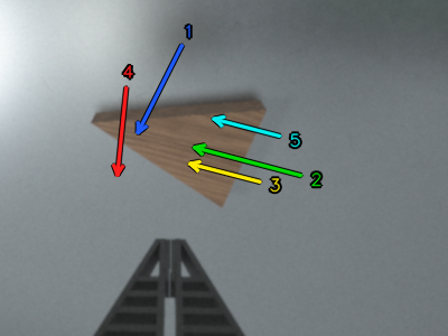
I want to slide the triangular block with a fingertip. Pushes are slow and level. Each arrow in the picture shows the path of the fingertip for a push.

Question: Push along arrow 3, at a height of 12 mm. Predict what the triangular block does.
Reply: It slides, and turns clockwise by about 20° (seen from above).
